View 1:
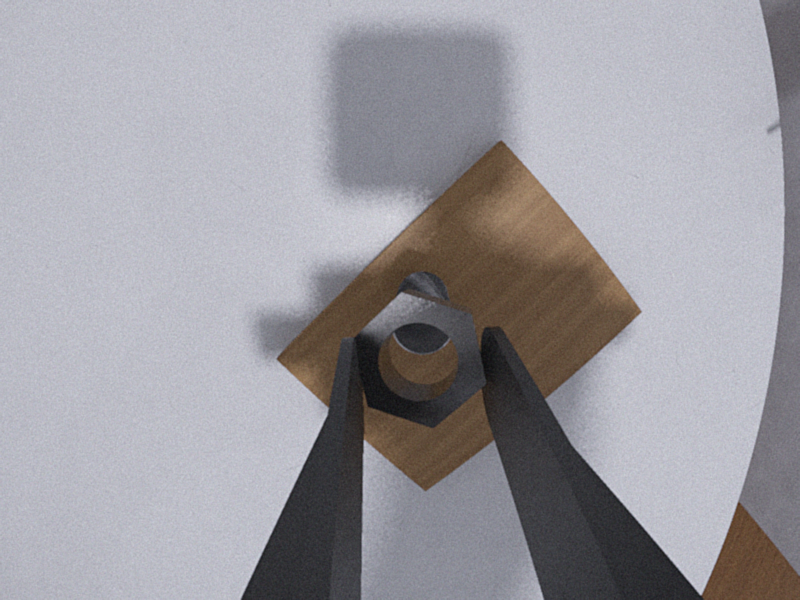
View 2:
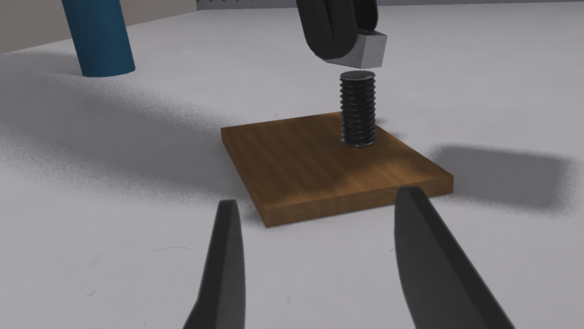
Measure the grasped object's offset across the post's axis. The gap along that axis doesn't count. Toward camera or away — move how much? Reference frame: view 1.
4.3 mm toward the camera.
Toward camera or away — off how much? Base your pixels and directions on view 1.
4.3 mm away from the camera.
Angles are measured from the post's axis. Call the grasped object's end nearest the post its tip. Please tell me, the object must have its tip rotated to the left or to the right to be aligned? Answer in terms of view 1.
To the left.
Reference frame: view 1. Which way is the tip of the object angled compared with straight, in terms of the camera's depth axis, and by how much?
Away from the camera, 10°
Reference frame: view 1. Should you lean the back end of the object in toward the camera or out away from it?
away
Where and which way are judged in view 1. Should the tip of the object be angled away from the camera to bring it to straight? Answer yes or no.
no
